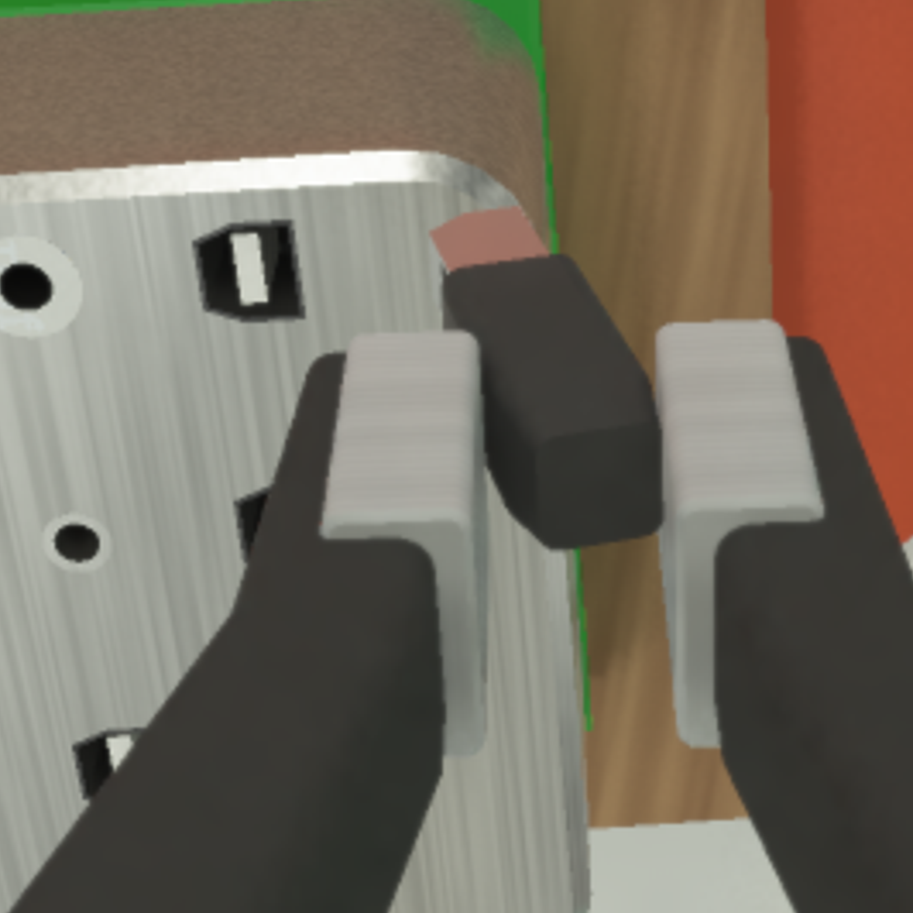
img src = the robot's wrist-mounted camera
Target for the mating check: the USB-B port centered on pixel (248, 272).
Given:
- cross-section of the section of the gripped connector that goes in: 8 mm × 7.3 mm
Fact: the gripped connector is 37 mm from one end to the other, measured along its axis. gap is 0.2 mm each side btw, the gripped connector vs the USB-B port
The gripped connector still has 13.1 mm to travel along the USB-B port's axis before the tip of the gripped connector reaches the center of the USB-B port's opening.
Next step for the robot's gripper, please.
Swing the gripped connector's rear end 13 degrees to the left and 3 degrees further from the camera, pivoting on its tip. Move the gripped connector 17.9 mm to the left and 10.7 mm further from the camera. Then push it straight in.
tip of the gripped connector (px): [475, 257]
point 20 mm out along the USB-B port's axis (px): [221, 383]
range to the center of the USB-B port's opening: 19.6 cm
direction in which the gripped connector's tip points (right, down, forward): [-0.28, -0.46, 0.84]
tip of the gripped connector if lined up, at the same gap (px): [231, 342]
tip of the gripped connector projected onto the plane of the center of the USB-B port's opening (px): [478, 191]
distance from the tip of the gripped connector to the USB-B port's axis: 20.9 mm
